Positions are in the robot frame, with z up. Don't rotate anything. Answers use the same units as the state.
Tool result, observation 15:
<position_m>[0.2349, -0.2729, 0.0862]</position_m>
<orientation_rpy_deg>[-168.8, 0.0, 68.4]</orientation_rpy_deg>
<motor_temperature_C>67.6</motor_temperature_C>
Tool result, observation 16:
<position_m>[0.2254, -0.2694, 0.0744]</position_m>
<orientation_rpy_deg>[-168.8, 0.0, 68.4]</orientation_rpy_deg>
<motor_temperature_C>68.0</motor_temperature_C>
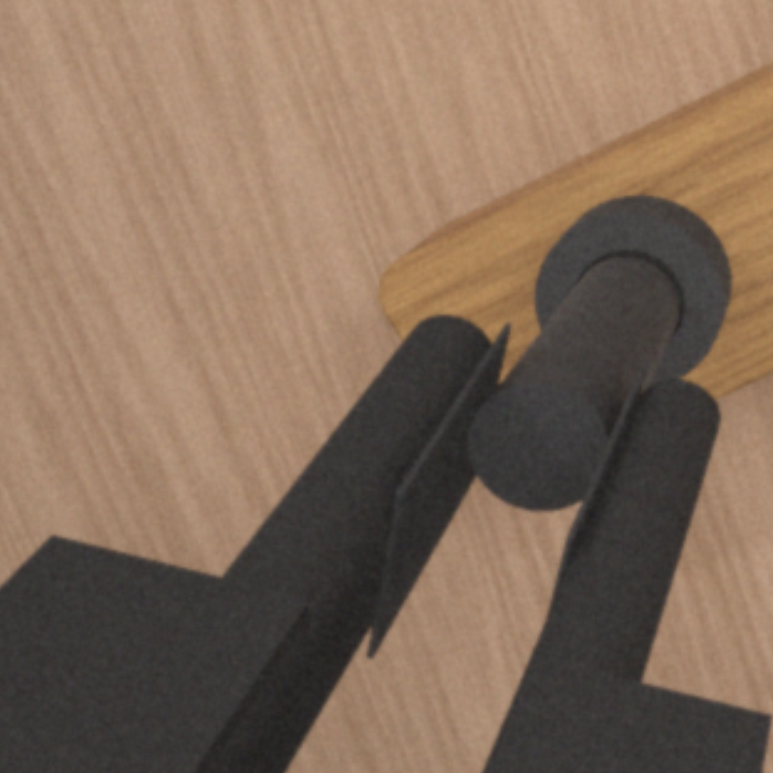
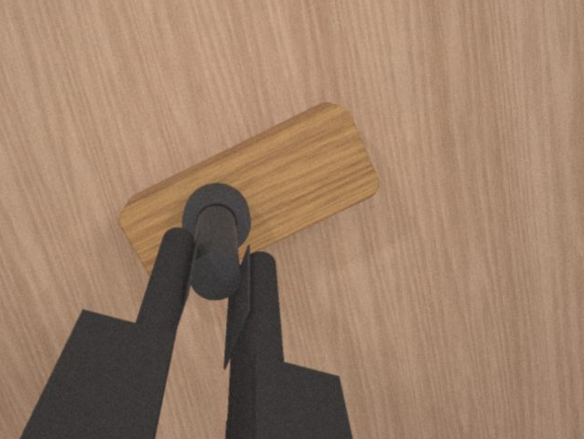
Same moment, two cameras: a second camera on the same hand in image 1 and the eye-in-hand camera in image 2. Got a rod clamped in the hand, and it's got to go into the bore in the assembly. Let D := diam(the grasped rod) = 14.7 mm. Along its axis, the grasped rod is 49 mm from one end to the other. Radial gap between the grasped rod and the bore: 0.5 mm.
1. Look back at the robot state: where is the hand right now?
[0.2254, -0.2694, 0.0744]

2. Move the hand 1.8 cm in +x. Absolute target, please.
[0.2434, -0.2694, 0.0744]
